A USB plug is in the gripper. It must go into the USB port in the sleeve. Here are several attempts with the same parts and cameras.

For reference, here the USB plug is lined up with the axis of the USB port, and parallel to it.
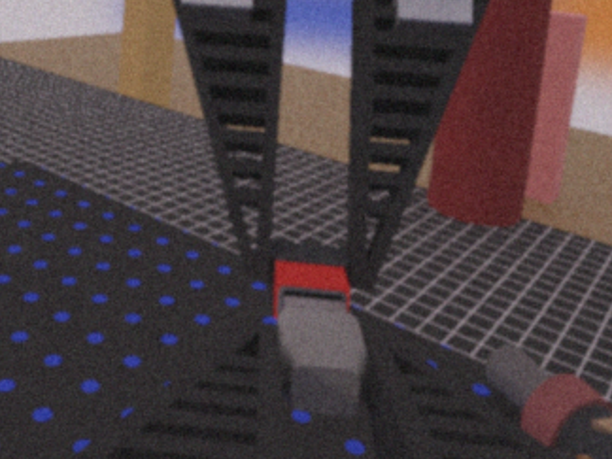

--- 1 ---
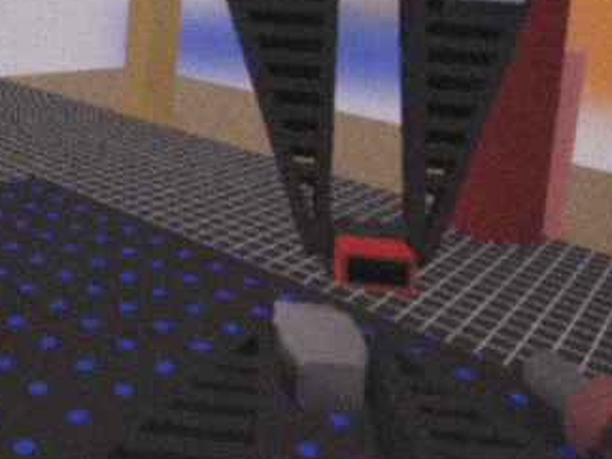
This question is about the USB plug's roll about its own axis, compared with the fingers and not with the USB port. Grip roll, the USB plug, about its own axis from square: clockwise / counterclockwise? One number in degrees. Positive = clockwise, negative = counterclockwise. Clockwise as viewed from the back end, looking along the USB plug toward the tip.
0
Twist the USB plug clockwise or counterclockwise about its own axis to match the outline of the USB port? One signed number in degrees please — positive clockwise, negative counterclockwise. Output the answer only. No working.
0
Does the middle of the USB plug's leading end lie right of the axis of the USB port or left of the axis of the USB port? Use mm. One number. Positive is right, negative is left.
-17
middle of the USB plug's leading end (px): (303, 313)
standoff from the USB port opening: 3 mm
